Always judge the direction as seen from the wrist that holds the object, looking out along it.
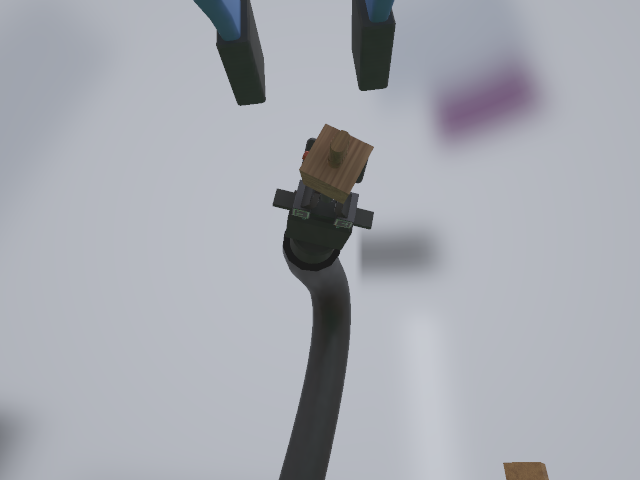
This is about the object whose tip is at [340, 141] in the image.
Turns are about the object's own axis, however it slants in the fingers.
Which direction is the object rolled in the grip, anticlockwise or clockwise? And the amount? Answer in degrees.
anticlockwise, 15.0°
